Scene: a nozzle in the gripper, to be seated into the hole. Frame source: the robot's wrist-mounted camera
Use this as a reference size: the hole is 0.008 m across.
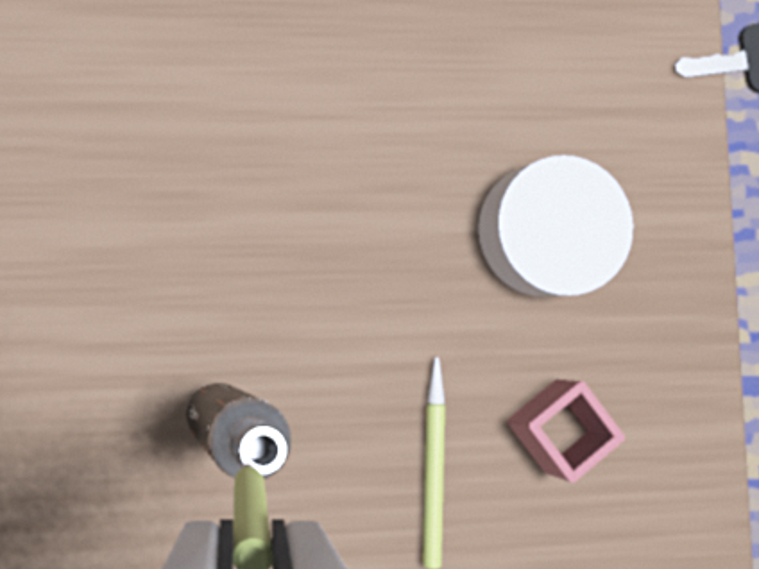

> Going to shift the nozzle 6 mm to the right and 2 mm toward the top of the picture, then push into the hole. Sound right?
No. Tilt the nozzle's back end 7 deg to the right and 4 deg toward the top of the picture, pivoting on its tip. Then make that move, and push it straight in.
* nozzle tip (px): (248, 464)
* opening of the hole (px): (263, 450)
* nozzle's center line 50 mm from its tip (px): (251, 521)
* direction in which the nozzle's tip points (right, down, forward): [0.00, 0.00, 1.00]

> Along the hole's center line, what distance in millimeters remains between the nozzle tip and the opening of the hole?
Can't tell exactly from nearly end-on: about 1 to 28 mm. A look from the side would settle it.
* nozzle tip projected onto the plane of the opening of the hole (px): (240, 457)
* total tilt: 8 deg
